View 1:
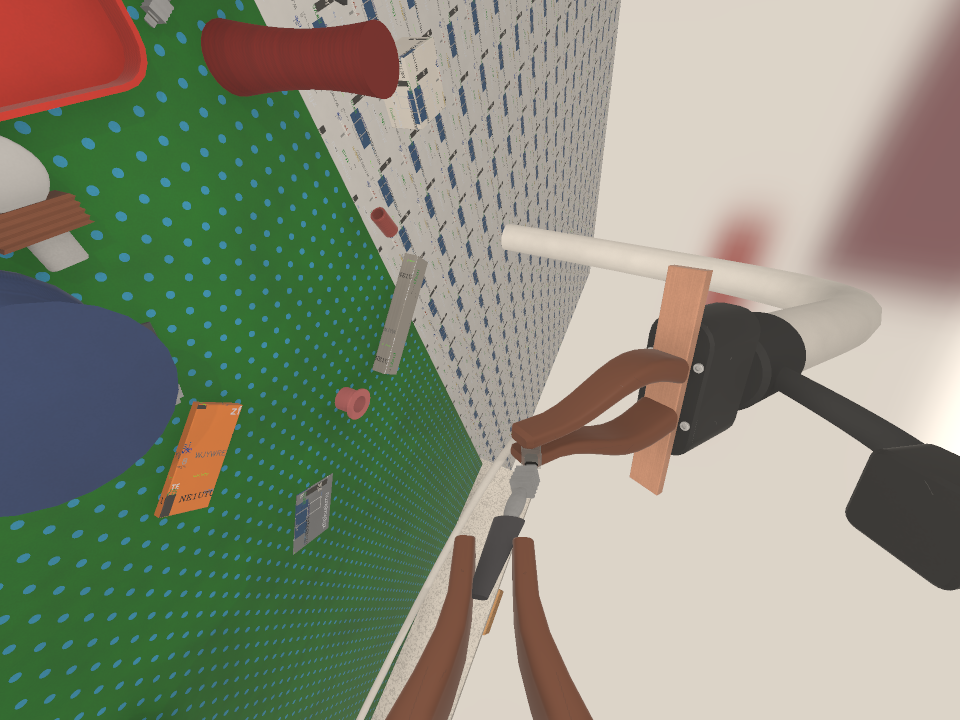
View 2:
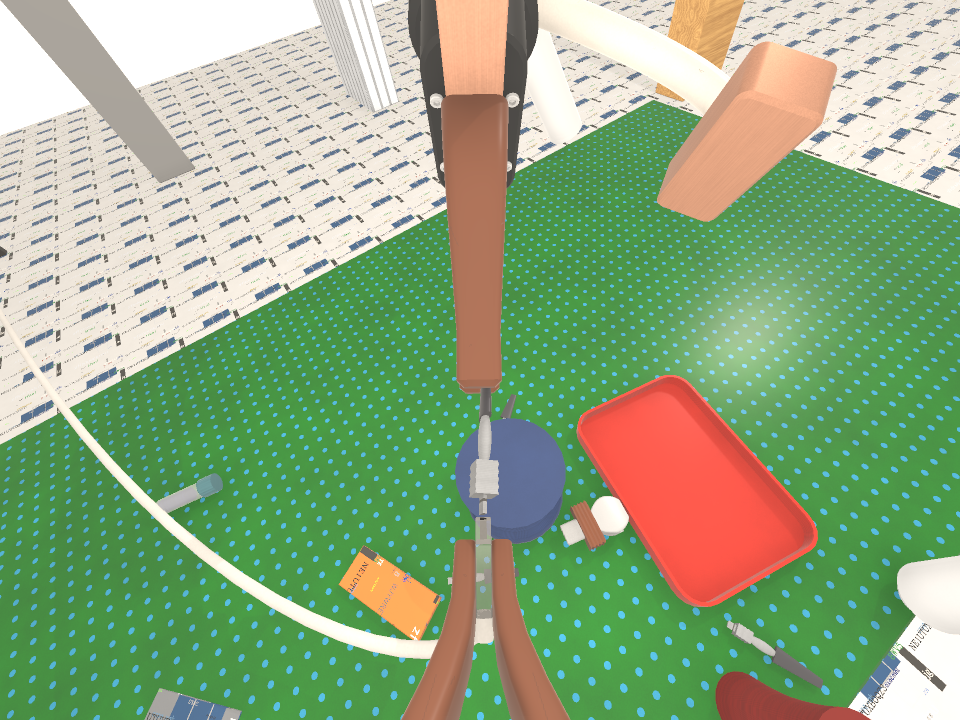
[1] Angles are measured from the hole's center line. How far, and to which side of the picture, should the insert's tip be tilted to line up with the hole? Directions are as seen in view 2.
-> 1.8° to the right
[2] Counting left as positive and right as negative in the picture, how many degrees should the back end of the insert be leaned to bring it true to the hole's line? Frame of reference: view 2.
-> 1.8°
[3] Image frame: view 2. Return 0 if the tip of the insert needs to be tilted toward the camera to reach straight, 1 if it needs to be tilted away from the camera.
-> 1
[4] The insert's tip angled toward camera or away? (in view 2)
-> toward
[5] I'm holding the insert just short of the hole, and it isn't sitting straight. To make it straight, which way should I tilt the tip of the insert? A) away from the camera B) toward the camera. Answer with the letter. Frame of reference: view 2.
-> A
